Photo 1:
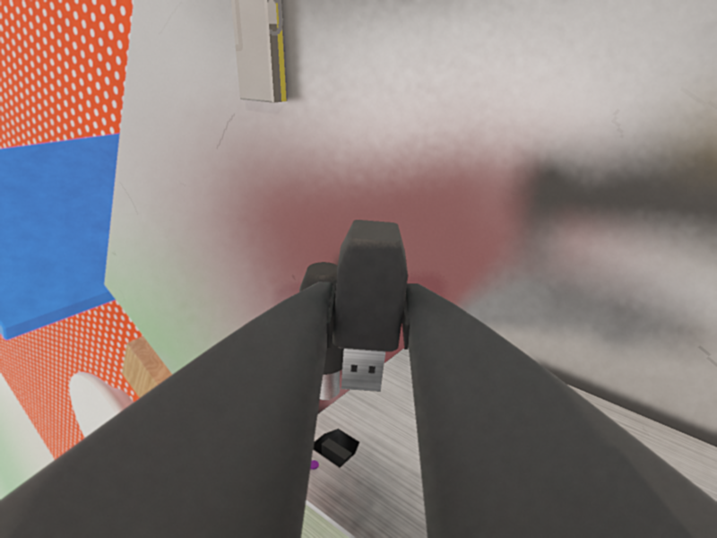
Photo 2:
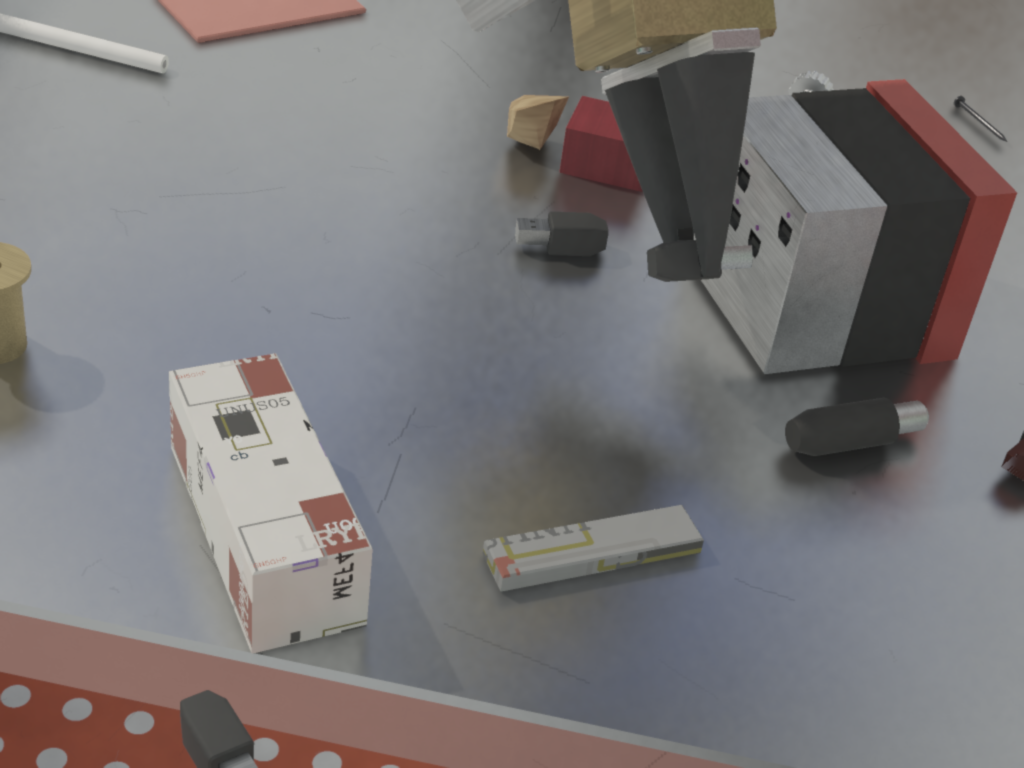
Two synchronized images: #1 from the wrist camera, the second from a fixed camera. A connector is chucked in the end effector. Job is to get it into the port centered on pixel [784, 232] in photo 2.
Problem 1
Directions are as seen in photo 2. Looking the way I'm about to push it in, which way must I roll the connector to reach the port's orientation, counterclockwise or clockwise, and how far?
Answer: Clockwise, 38°.

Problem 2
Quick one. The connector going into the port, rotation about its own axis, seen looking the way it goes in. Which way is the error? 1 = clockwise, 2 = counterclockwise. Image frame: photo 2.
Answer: 2

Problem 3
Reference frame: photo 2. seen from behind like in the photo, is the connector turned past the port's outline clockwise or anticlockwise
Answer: anticlockwise

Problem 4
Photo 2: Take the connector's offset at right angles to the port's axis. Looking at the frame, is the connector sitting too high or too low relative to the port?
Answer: Too low

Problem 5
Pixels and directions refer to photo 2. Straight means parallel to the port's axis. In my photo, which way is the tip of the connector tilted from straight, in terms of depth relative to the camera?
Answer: Toward the camera

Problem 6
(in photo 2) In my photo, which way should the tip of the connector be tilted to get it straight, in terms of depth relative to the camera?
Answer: Away from the camera

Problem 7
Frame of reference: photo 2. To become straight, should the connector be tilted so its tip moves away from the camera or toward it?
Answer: It should be tilted so its tip moves away from the camera.

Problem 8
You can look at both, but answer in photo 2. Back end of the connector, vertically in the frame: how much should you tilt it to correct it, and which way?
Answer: 2°, down

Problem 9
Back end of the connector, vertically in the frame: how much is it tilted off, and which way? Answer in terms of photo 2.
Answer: 2°, up

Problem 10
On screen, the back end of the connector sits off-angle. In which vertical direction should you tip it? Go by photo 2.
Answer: Down

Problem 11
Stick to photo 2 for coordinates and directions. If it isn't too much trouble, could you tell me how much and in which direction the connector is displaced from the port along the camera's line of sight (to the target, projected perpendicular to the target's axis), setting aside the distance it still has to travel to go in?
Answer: 4 mm away from the camera

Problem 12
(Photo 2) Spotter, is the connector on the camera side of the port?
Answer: No

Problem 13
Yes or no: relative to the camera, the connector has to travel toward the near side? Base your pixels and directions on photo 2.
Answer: Yes
